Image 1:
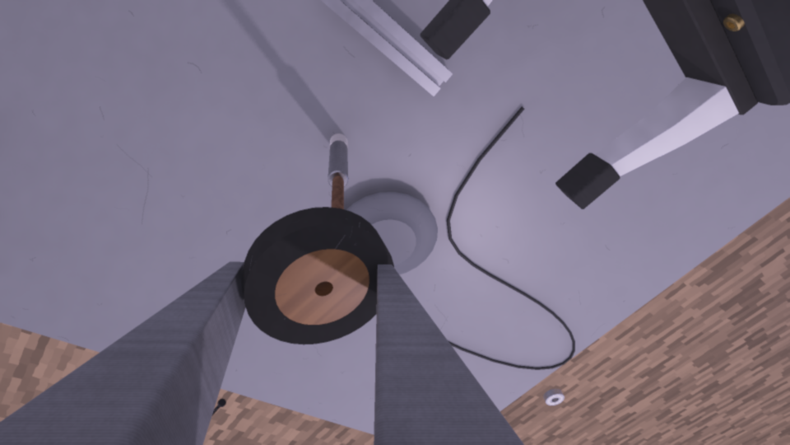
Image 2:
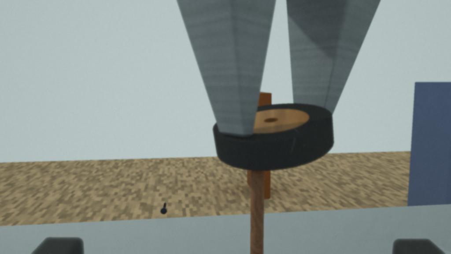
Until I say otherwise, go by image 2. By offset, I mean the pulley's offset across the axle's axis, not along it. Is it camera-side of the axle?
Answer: No.
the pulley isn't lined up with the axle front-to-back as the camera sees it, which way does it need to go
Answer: forward, toward the camera
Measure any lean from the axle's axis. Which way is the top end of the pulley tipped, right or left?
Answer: It's tipped left.
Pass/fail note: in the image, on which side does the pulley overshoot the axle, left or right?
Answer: Right
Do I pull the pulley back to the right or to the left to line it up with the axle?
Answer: left
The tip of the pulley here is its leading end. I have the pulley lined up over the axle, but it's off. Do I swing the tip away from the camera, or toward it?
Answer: Toward the camera.
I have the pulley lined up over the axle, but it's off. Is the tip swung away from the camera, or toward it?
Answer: Away from the camera.
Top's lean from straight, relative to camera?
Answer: 12° toward the camera.
